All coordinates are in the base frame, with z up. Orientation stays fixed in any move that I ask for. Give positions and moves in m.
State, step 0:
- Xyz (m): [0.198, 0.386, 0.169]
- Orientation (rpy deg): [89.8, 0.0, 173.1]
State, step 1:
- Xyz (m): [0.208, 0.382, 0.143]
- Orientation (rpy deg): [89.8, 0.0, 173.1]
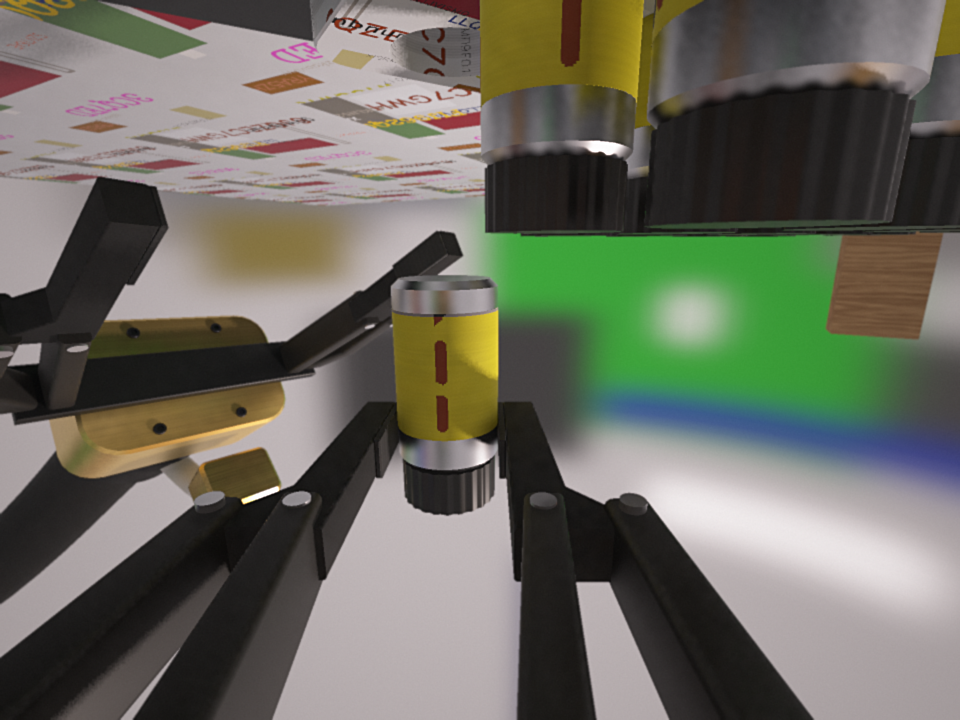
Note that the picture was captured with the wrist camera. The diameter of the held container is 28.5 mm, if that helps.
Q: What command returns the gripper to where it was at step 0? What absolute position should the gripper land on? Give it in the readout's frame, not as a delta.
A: [0.198, 0.386, 0.169]
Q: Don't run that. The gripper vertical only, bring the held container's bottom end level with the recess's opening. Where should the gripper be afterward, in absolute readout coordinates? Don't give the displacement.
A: [0.208, 0.382, 0.089]
